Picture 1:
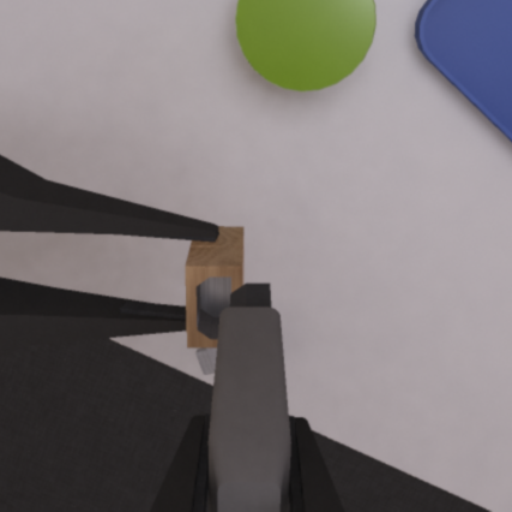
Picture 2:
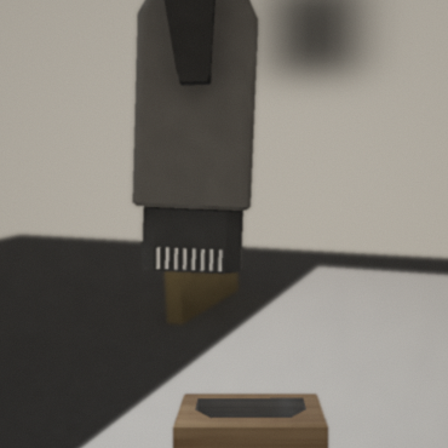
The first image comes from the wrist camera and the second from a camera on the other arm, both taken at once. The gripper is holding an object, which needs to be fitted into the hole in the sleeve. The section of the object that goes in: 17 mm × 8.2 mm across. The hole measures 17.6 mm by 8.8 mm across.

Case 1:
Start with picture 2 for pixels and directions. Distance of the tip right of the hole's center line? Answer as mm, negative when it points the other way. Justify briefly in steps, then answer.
Tip at x=191, y=269, hole at x=250, y=407
Gap along the axis ≈ 21.0 mm
Pushed straight in, it lands at x=192, y=389
Its miss has a component of 57.9 px left
Scale that way ≈ 5.99 px/mm
Offset = 57.9 / 5.99 = 9.7 mm
=> -9.7

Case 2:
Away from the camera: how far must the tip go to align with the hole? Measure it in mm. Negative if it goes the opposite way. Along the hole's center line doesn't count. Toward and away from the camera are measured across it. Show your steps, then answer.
Picture 2: tip at x=191, y=269, hole at x=250, y=407
Picture 1: tip at x=249, y=317, hole at x=214, y=308
Let g be the gap along the axis, d the offset away from picture 2's camera, and s the offset to the right in picture 2
s ≈ -9.7 mm
In picture 2 it looks 22.8 mm out along the axis: 0.94 g + 0.34 d + 0.02 s = 22.8
In picture 1 it looks 7.8 mm across the axis (right is positive): 0.98 d + 0.18 s = 7.8
Solving: g = 20.9 mm, d = 9.7 mm
=> -9.7

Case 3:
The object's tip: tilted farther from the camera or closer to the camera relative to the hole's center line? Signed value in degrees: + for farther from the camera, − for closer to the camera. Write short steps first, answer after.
If it were straight, the object would be seen about 83° from end-on
It's seen about 83° from end-on
Its back end leans 83 - 83 = 0°
=> 0

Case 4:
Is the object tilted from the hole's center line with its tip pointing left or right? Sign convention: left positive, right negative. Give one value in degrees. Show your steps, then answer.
Tip at x=191, y=269
20 mm back along its center line: x=195, y=152
If it were straight, that would be at x=190, y=152
The difference has a component of 5.0 px right
At about 5.92 px/mm, that's 5.0 / 5.92 = 0.8 mm
Its back end leans asin(0.8 / 20) = 2° that way, so its tip points left
=> 2
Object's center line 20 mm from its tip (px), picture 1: x=249, y=382
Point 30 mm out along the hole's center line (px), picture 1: x=204, y=386
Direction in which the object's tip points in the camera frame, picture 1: [0.00, -0.30, 0.95]
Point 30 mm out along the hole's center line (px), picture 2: x=250, y=219
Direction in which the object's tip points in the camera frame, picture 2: [-0.04, 1.00, 0.07]
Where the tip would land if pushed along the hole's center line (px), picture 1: x=250, y=272
